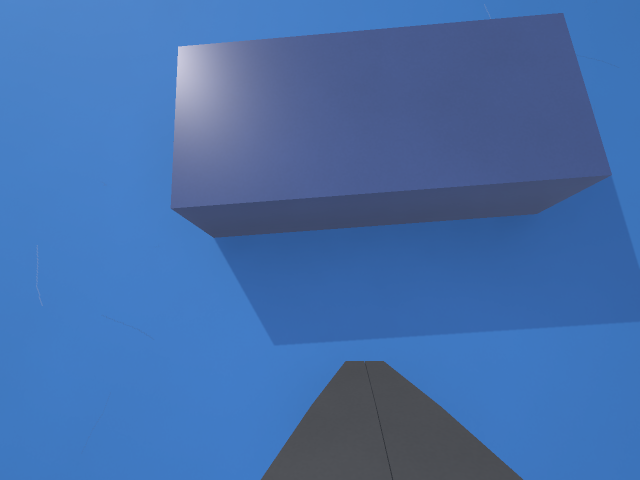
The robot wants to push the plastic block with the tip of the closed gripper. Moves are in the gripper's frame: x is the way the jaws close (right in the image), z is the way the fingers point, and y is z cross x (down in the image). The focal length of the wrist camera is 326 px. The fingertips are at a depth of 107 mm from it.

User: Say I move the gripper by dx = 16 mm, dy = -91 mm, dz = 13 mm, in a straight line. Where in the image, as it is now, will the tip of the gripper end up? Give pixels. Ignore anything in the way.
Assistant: (416, 78)

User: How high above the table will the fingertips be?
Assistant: 34 mm

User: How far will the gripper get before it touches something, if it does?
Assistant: About 52 mm

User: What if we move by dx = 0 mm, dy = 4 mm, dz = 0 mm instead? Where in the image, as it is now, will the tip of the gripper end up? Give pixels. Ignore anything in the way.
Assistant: (364, 378)

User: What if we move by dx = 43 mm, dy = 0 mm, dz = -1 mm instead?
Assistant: (500, 369)
